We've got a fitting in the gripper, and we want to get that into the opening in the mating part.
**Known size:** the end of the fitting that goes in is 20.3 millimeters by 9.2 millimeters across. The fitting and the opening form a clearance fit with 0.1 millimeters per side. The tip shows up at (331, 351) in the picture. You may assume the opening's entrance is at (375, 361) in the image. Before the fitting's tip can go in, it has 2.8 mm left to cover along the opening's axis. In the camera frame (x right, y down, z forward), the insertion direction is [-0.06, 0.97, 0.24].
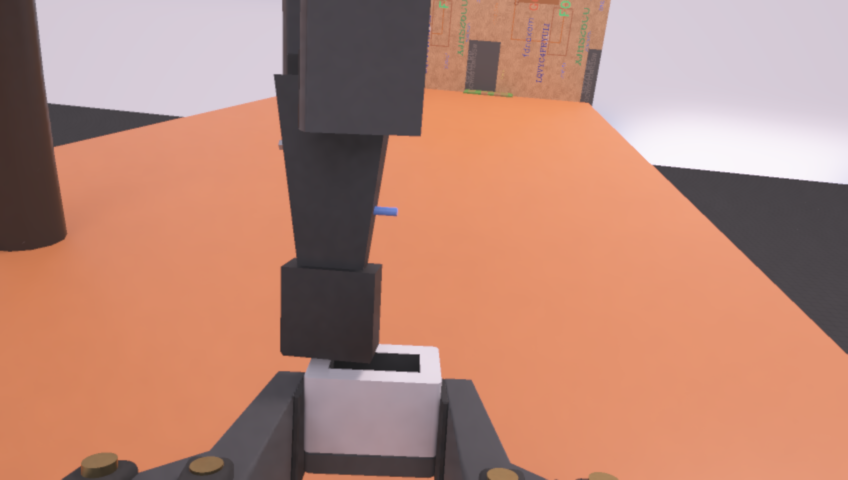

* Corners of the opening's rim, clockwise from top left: (334, 350), (419, 354), (420, 372), (328, 368)
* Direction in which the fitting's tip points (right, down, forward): [-0.05, 0.98, 0.19]
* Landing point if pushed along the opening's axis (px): (330, 363)
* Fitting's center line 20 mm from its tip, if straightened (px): (332, 266)

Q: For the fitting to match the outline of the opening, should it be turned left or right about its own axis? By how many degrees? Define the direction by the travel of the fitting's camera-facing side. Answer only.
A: 6° right

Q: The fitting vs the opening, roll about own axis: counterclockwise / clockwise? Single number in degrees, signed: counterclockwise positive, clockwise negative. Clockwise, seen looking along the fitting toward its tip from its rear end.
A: -6

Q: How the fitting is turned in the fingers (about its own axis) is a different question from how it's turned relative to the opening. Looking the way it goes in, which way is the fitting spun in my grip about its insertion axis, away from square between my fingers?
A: Clockwise

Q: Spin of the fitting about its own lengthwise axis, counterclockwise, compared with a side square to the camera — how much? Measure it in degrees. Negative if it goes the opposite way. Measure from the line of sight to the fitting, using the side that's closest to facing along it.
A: -14

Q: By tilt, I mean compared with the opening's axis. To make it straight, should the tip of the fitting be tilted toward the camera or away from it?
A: The tip should be tilted 3° away from the camera.

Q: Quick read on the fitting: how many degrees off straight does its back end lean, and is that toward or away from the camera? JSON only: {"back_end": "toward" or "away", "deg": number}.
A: {"back_end": "away", "deg": 3}

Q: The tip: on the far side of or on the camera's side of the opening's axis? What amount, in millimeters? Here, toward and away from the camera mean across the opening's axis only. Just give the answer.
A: 1.1 mm to the camera's side

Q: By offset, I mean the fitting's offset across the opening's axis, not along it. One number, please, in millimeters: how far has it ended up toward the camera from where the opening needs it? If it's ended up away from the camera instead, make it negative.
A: +1.1 mm
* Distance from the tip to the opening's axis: 10.3 mm
